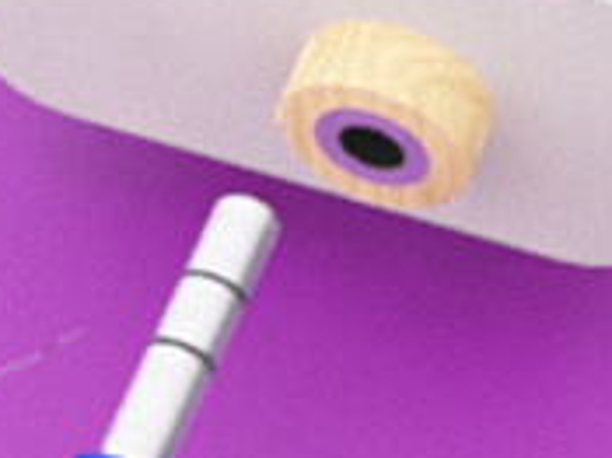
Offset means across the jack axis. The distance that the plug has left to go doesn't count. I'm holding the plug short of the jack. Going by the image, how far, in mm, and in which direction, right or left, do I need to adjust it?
8.0 mm, right

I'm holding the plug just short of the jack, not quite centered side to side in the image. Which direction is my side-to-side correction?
Rightward.
